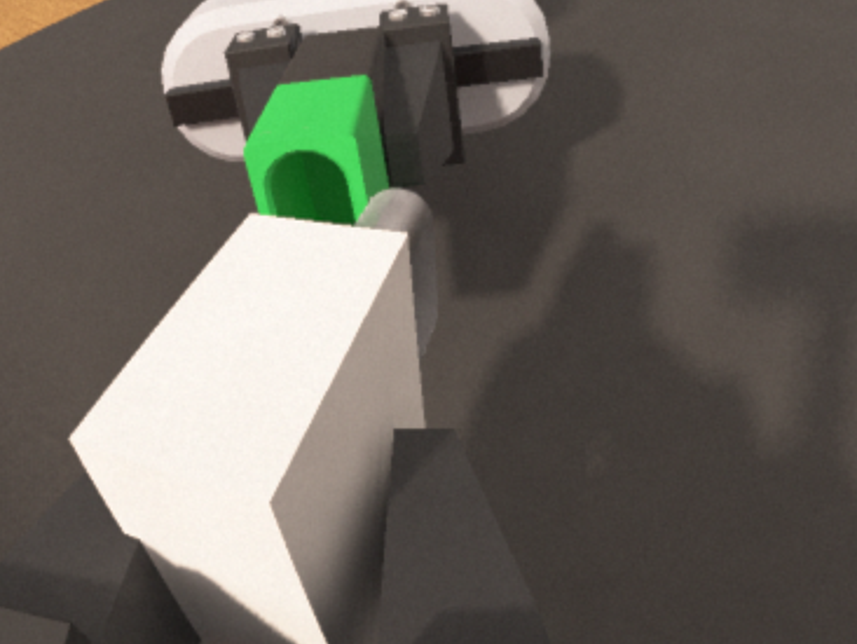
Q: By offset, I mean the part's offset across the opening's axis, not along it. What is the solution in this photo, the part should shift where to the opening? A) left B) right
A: A
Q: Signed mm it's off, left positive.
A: -15.8 mm
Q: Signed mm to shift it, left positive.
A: 15.8 mm
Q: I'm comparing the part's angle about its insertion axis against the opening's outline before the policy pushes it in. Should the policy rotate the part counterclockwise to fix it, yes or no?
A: Yes.
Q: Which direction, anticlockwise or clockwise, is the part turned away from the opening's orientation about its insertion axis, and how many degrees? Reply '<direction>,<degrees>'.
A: clockwise,4
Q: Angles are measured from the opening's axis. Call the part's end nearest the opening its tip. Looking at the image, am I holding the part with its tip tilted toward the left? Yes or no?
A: No
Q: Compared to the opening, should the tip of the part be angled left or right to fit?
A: Left.
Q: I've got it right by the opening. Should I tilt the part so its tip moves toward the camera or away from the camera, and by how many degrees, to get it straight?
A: Tip away from the camera, 4°
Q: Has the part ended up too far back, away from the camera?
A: No
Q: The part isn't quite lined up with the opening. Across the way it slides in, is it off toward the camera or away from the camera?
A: toward
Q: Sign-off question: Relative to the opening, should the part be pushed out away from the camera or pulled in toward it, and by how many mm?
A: Out away from the camera, 8.8 mm
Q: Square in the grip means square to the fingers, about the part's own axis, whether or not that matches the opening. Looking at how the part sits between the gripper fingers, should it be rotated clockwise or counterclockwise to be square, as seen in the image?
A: Clockwise
